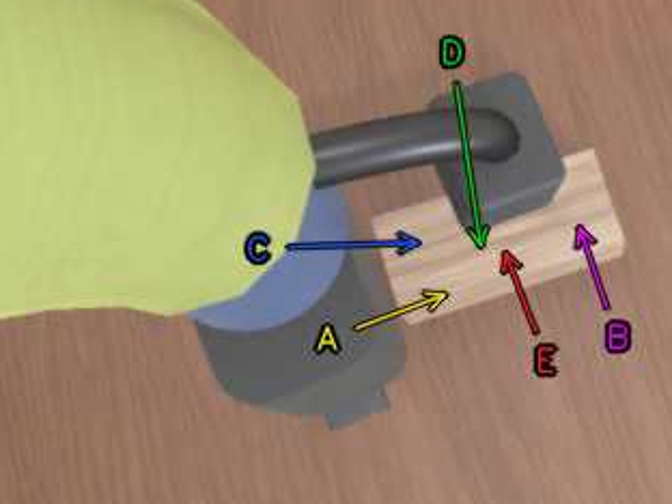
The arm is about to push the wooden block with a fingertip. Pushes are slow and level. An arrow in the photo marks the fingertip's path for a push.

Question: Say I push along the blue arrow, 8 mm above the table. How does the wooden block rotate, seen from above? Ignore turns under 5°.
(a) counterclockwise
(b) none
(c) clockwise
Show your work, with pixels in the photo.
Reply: The push goes from (288, 246) to (417, 242).
In the photo, it goes mostly right.
The center of mass is at (500, 237). Projected to the push's height, it's at (501, 241).
The push's line passes through the center of mass.
Pushing right, through the center of mass, slides it with almost no turn.
Answer: b
